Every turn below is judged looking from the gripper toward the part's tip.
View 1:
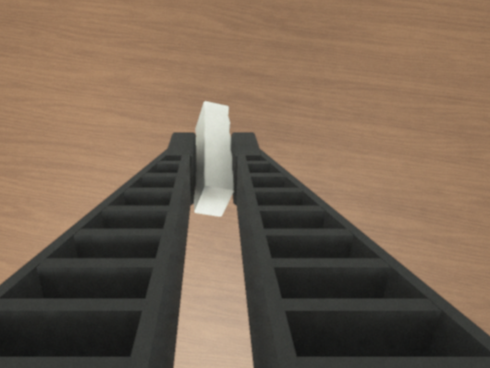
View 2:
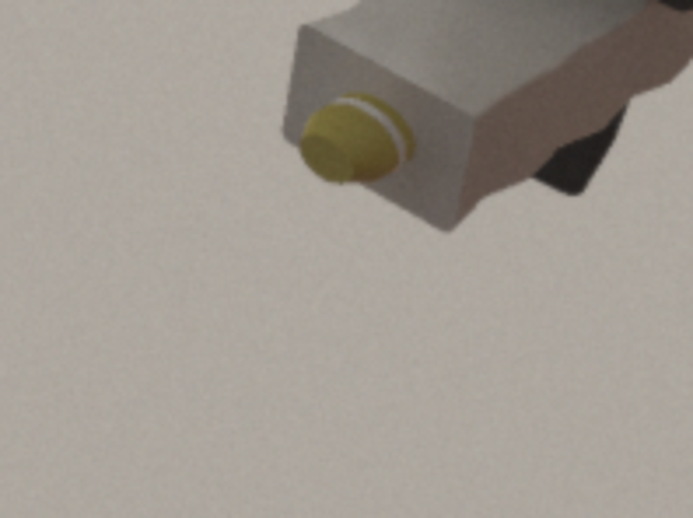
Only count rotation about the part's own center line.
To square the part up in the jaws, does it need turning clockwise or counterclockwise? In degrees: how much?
counterclockwise, 15.6 deg
